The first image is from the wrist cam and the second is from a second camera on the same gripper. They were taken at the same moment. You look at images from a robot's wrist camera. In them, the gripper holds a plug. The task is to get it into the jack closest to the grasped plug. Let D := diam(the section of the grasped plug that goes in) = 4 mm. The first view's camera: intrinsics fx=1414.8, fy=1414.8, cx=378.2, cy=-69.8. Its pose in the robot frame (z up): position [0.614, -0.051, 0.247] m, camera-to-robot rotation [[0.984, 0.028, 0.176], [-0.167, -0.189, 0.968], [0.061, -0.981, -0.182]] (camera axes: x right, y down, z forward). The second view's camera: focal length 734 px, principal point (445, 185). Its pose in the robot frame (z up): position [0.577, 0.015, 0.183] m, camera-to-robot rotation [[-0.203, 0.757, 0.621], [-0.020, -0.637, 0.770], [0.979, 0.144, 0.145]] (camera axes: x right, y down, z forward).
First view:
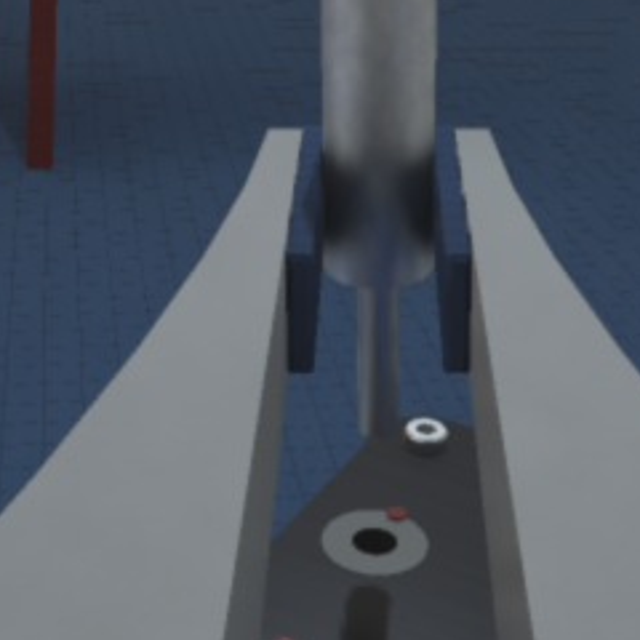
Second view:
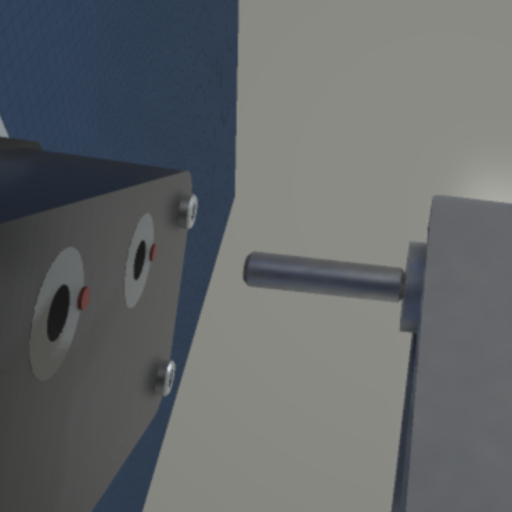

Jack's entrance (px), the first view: (374, 541)
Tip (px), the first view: (378, 432)
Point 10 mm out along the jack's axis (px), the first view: (380, 448)
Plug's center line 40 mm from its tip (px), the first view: (378, 40)
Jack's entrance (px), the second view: (139, 260)
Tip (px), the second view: (245, 268)
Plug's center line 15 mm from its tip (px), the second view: (378, 282)
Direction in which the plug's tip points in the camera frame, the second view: [-0.99, -0.12, -0.07]
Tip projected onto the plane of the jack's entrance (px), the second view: (140, 255)
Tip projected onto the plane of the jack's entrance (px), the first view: (371, 538)

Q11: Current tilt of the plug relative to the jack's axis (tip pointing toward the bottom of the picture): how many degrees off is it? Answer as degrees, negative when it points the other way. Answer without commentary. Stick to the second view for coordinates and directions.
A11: 0.8

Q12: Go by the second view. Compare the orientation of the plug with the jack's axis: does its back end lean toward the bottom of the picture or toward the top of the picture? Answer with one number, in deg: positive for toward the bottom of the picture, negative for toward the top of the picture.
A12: -0.8

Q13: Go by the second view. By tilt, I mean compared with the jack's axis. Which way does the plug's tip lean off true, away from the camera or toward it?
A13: Away

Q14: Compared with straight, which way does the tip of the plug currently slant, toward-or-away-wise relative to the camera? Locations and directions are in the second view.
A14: Away from the camera
